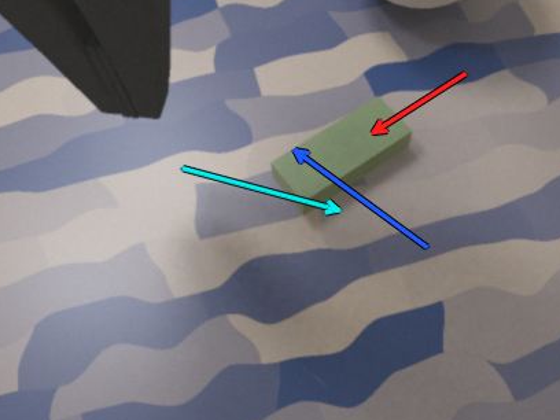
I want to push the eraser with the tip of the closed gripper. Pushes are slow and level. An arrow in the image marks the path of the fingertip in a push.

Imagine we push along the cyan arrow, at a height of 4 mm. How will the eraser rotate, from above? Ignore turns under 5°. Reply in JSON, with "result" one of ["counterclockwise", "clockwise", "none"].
{"result": "counterclockwise"}
